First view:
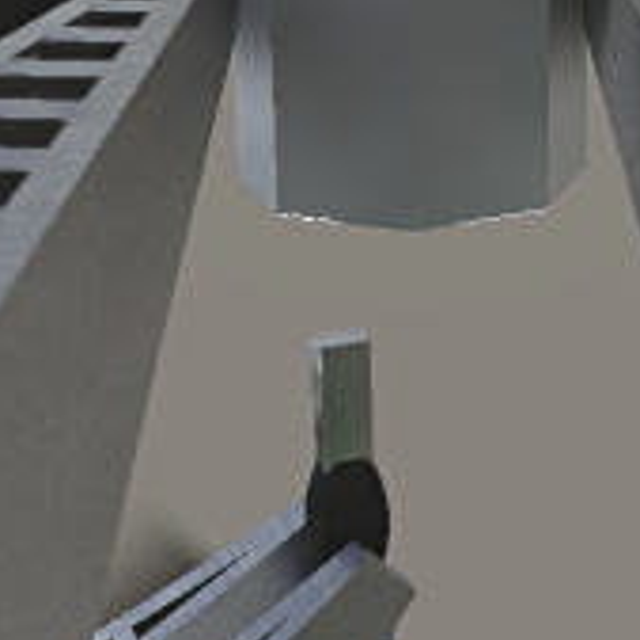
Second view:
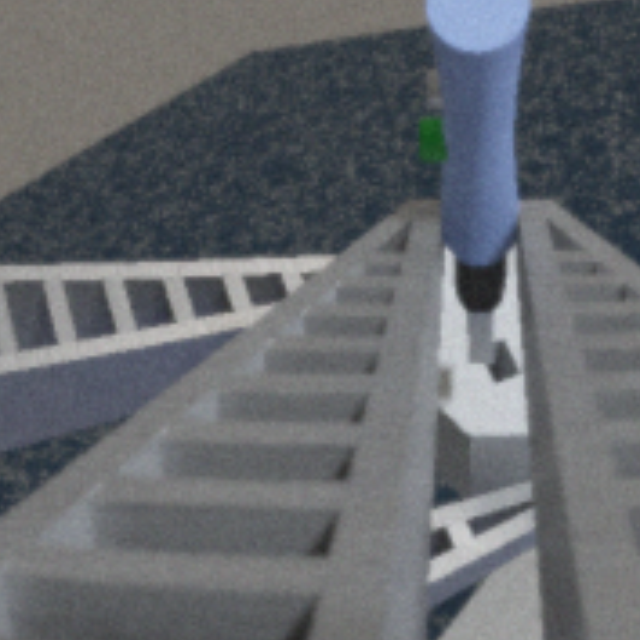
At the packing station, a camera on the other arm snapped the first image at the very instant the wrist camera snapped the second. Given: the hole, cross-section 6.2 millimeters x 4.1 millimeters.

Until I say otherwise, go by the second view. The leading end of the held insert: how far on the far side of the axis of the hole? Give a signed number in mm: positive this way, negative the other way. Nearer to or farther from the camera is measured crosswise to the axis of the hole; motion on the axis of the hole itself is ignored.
-4.9
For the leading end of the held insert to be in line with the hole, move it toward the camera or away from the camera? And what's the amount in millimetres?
away, 4.9 mm
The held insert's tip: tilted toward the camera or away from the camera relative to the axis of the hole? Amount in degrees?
0 degrees
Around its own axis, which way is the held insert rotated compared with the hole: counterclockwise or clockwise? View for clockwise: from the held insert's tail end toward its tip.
clockwise
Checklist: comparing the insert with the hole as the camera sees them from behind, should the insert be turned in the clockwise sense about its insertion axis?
No
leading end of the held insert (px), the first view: (340, 338)
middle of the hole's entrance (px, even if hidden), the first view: (372, 189)
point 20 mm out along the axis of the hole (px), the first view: (377, 364)
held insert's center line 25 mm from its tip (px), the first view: (348, 540)
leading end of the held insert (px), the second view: (480, 345)
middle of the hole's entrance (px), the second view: (498, 360)
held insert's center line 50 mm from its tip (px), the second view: (478, 121)
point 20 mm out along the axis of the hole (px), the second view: (500, 294)
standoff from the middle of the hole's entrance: 14.9 mm
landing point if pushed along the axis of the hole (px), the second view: (481, 391)
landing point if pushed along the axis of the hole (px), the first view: (336, 202)
